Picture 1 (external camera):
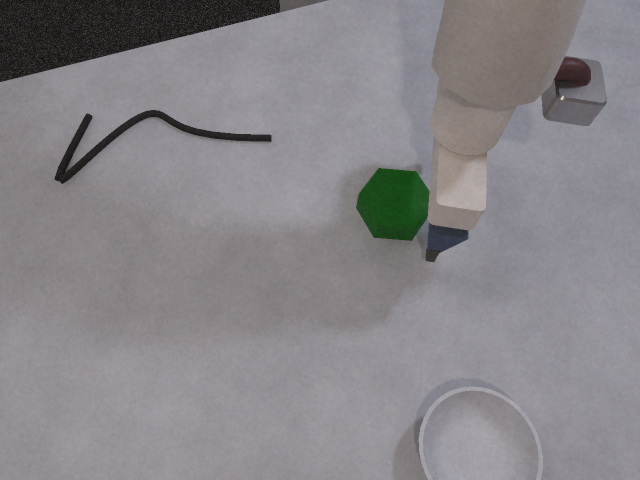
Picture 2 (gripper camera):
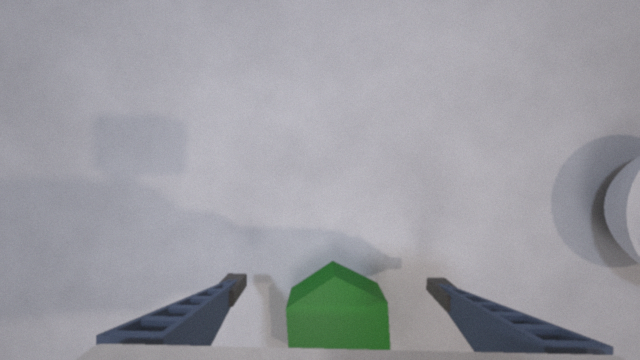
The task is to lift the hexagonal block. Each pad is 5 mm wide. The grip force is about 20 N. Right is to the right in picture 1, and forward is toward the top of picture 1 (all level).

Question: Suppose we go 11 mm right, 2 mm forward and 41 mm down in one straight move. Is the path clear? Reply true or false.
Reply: false
